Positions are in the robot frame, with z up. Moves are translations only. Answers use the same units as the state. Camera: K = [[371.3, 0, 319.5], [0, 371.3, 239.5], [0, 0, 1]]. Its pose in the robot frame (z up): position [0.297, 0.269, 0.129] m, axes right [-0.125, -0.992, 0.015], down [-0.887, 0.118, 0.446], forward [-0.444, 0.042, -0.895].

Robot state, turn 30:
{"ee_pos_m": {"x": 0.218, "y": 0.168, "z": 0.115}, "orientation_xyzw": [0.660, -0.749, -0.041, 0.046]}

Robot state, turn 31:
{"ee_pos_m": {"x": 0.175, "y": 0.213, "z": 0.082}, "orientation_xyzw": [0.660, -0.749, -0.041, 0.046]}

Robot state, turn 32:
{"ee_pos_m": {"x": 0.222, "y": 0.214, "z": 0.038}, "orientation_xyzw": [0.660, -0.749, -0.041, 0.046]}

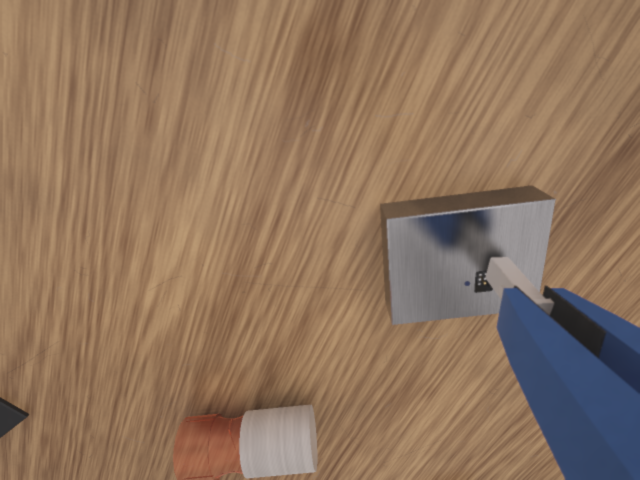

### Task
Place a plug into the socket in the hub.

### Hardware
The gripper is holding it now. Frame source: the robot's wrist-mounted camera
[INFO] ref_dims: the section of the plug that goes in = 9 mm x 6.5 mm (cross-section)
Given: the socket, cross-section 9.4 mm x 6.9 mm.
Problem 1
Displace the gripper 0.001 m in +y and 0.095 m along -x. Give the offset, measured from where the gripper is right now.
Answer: {"x": -0.095, "y": 0.001, "z": 0.000}
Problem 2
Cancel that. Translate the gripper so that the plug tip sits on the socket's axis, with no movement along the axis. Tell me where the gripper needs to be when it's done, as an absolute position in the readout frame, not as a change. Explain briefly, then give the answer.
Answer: Now at {"x": 0.222, "y": 0.214, "z": 0.038}
Move by {"x": -0.006, "y": 0.003, "z": 0.000}
x: 0.222 - 0.006 = 0.216
y: 0.214 + 0.003 = 0.217
z: 0.038 + 0.000 = 0.038
Answer: {"x": 0.216, "y": 0.217, "z": 0.038}
